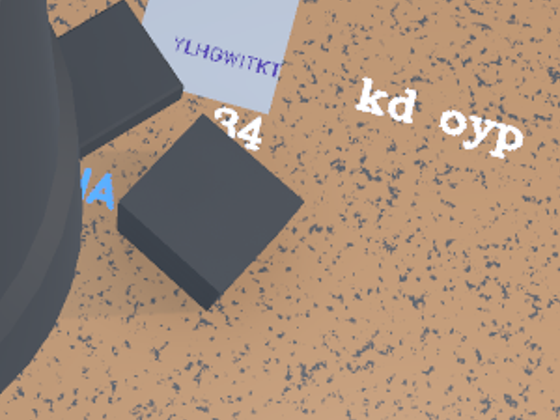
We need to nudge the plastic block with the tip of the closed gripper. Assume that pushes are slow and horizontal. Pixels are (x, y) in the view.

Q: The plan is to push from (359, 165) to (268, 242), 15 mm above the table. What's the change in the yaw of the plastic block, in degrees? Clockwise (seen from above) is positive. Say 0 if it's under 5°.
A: 22
